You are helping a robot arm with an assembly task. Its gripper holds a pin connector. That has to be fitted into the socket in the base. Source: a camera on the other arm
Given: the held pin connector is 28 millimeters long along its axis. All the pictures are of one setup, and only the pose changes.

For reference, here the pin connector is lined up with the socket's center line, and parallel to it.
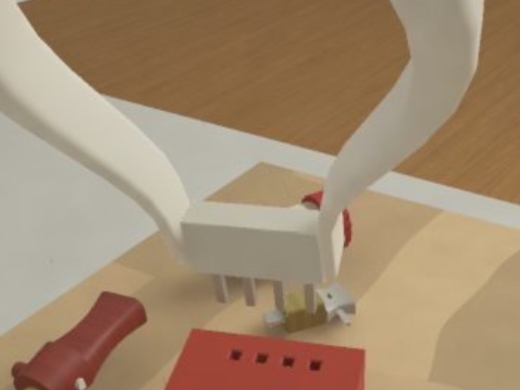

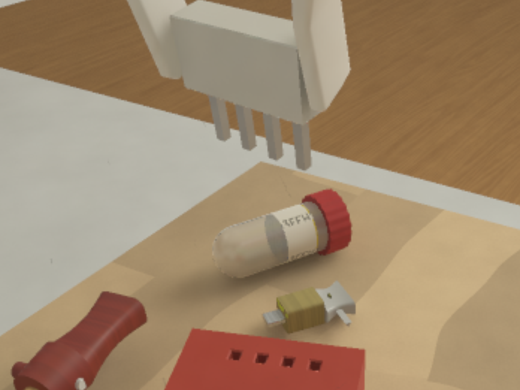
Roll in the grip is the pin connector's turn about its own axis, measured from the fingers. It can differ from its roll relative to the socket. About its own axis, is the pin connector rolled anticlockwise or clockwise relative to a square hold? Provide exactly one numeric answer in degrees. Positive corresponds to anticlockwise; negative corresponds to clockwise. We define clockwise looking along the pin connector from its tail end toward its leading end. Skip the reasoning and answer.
-8

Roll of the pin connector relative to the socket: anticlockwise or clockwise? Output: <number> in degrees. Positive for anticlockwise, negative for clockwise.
-25

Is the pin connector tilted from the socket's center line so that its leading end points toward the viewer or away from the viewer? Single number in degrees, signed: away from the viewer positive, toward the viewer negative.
1

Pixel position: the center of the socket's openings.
(274, 359)

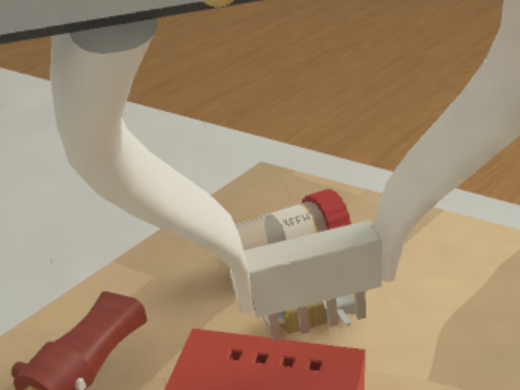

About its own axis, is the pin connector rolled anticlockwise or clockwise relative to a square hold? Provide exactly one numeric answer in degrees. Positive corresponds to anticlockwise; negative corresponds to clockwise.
0

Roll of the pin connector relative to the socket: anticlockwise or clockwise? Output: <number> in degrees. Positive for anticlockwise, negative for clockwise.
27

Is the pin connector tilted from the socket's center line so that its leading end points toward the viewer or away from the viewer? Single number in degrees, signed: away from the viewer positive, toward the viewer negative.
-1

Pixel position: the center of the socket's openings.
(274, 359)

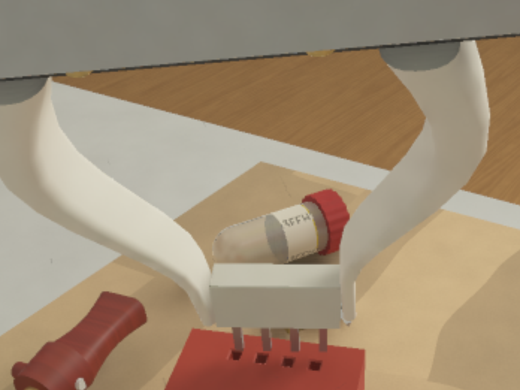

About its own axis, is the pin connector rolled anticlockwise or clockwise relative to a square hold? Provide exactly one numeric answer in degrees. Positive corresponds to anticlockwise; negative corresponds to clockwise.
0

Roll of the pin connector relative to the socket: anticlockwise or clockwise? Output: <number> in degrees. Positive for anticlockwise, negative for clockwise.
10

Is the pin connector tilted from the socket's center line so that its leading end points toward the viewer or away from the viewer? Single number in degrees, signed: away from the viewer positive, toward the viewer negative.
1

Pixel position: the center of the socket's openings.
(274, 359)

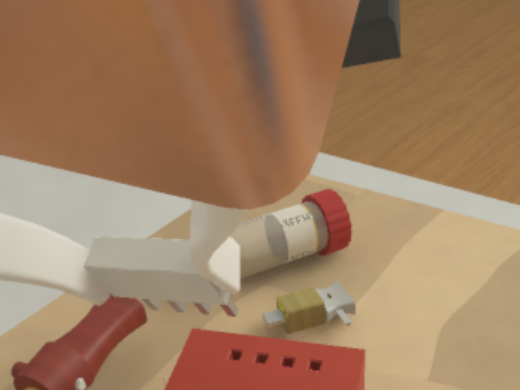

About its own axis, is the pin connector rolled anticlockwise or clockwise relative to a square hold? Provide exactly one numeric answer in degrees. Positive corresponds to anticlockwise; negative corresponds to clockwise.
-9

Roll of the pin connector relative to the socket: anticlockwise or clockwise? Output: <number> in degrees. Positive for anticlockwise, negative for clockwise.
-3

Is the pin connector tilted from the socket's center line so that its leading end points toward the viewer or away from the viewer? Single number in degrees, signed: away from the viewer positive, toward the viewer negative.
13

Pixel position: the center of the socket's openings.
(274, 359)
